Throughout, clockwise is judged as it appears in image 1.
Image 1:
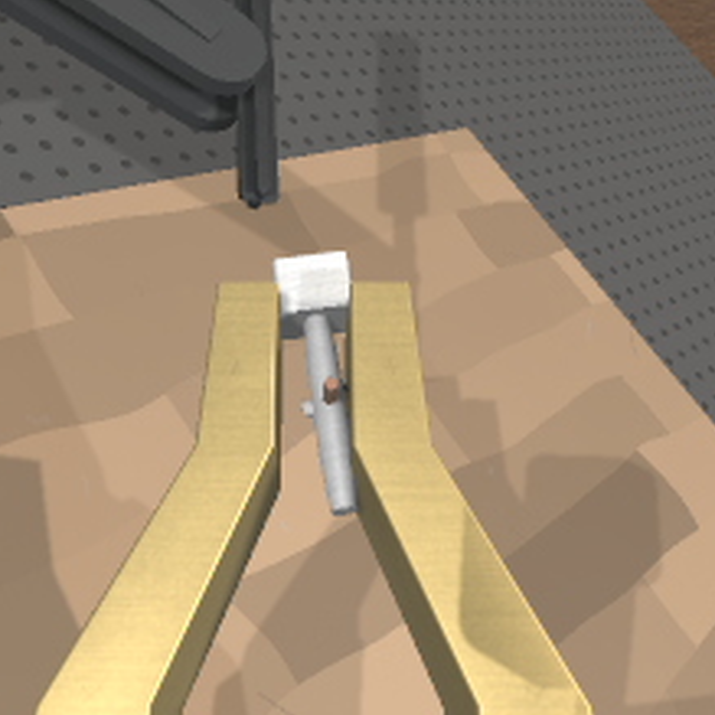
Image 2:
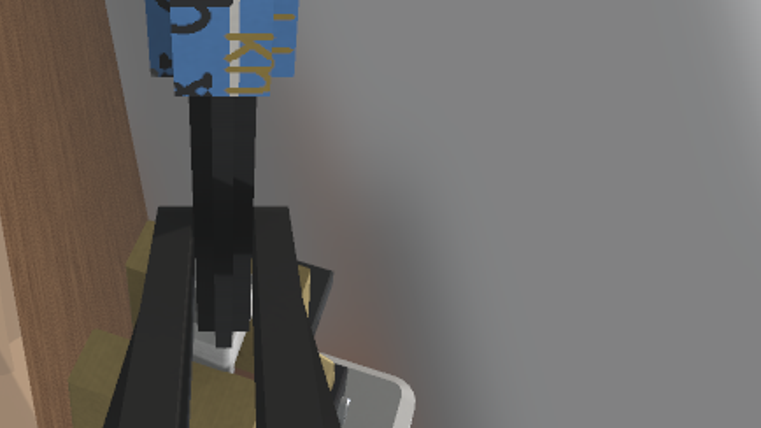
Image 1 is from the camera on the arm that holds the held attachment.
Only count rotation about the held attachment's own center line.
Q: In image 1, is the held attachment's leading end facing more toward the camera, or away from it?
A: Away
